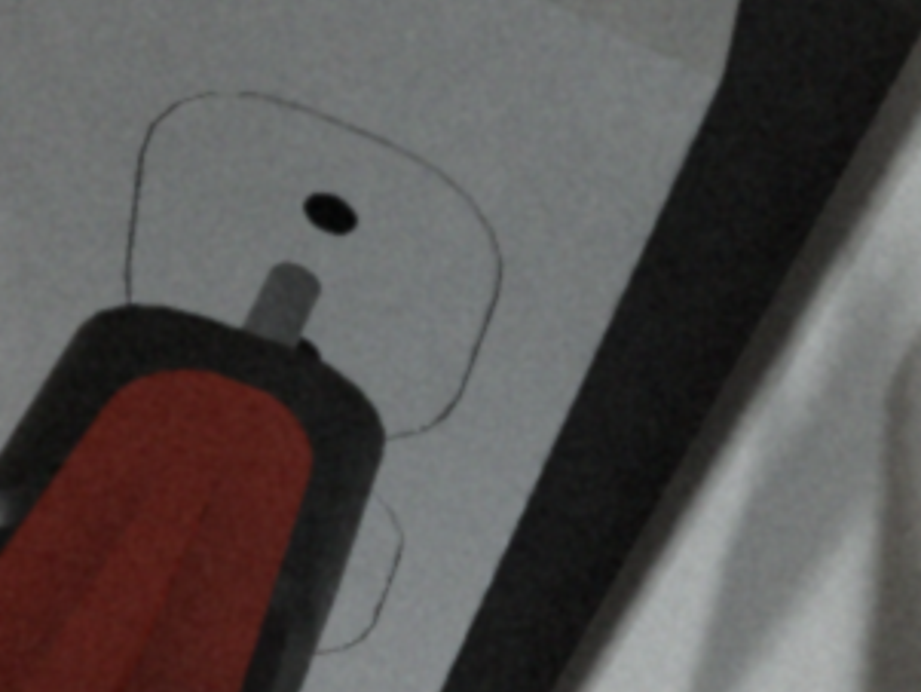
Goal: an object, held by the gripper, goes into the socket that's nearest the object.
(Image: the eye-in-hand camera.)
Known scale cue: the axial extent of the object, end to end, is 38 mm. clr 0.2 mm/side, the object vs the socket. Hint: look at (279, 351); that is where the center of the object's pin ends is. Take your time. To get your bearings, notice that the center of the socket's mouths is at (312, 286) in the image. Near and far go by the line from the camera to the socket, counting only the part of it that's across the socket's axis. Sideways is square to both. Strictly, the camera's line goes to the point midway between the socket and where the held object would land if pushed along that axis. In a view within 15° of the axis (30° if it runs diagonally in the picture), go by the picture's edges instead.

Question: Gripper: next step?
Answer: It's lined up and straight, so push it straight in.

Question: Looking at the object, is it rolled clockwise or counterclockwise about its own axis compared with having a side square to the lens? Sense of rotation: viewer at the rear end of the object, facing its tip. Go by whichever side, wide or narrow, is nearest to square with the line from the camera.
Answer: counterclockwise

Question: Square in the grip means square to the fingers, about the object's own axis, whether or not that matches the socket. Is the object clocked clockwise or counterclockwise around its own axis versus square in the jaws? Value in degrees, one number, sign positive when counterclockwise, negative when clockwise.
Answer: 2

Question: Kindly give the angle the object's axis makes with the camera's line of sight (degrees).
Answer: 47

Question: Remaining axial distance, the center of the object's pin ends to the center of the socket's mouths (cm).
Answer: 1.0 cm

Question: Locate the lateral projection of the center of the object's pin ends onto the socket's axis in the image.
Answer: (281, 351)

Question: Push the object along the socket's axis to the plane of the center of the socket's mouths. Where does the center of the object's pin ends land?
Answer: (310, 285)
